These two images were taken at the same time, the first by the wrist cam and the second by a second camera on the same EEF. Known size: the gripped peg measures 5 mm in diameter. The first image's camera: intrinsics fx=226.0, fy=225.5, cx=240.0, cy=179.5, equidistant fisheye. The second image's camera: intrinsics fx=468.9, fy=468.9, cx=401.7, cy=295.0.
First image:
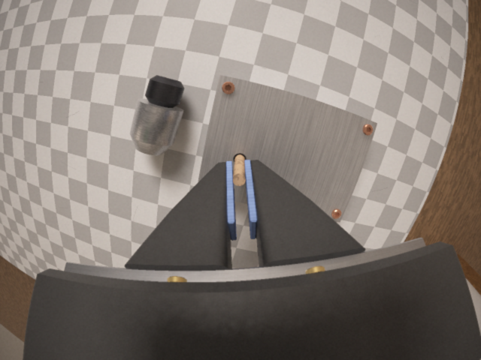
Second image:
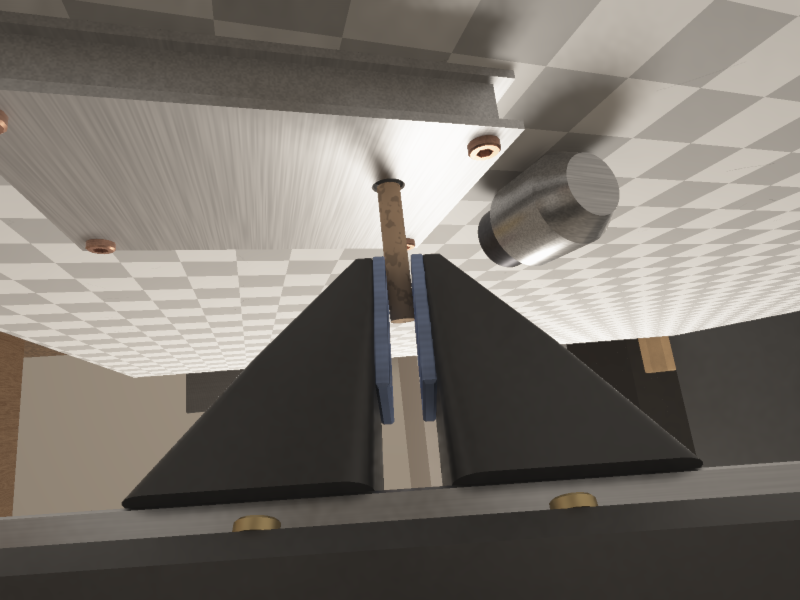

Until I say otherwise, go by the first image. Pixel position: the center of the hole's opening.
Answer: (239, 159)

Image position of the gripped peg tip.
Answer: (239, 159)

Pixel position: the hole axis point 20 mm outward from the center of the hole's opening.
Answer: (239, 172)

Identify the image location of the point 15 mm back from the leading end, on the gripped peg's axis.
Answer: (239, 168)

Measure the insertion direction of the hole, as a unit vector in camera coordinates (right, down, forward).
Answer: [0.01, -0.35, 0.94]

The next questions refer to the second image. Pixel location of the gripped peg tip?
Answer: (388, 187)

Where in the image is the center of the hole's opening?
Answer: (388, 186)

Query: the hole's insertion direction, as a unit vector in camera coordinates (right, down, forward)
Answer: [-0.11, -0.97, 0.22]

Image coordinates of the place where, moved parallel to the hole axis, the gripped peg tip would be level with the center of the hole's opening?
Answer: (388, 186)

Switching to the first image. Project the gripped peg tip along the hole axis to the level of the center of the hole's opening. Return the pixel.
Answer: (239, 159)
